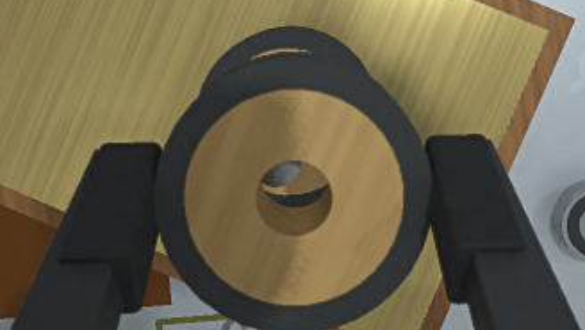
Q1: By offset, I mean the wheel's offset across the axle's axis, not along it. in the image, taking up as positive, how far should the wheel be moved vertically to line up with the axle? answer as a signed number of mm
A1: +2 mm
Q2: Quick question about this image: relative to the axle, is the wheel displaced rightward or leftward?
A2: It's displaced rightward.
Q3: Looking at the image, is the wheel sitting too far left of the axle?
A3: No
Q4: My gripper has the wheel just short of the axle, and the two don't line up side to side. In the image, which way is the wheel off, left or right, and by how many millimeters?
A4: Right, 4 mm
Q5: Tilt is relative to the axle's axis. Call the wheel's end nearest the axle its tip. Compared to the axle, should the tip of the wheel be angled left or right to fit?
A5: Right.
